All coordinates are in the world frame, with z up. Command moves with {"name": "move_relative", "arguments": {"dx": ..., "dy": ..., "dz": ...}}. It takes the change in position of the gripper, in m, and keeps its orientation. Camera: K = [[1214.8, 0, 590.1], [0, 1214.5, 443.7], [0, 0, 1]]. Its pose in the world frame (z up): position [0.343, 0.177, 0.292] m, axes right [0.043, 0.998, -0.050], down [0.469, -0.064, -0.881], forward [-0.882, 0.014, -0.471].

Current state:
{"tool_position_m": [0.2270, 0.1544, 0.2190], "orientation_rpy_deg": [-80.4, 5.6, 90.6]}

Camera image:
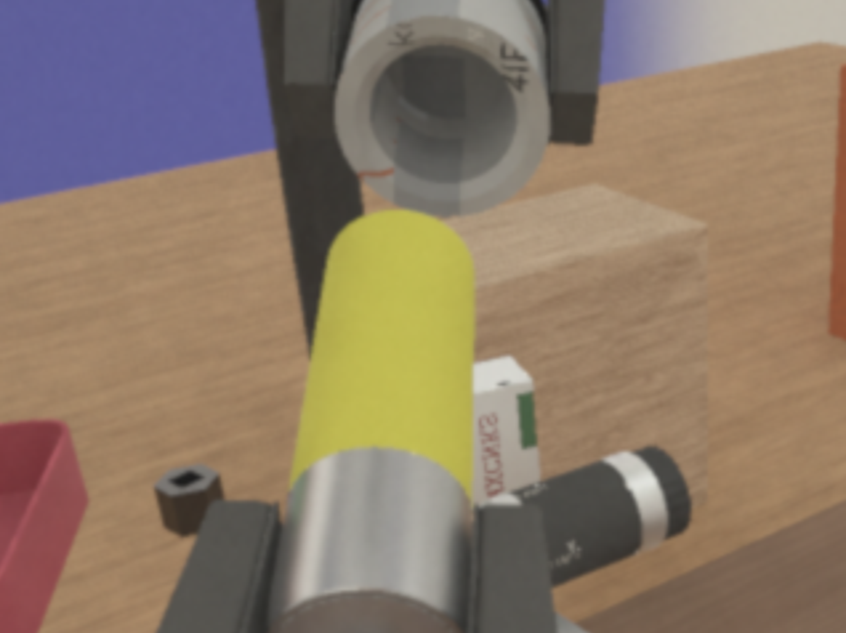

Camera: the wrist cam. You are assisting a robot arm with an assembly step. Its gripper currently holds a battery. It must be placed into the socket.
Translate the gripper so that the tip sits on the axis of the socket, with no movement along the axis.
{"name": "move_relative", "arguments": {"dx": 0.0023, "dy": 0.0063, "dz": 0.0115}}
